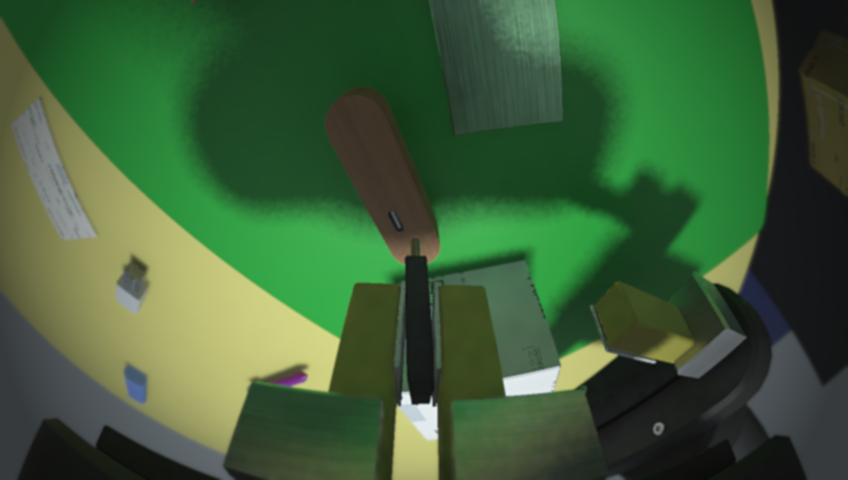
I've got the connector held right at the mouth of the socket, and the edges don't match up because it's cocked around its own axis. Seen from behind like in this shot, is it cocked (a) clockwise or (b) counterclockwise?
a
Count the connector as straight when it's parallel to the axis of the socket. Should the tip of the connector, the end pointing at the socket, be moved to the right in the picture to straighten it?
Yes
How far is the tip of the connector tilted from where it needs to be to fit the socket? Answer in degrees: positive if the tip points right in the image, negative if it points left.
-2°
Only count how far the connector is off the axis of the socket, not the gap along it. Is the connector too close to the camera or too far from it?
Too close
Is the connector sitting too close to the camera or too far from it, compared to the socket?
Too close
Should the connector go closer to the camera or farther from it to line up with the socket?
Farther
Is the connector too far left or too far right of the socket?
right
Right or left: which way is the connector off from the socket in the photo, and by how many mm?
Right, 5.8 mm
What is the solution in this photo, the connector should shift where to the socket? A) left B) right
A
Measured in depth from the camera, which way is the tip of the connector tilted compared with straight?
Toward the camera
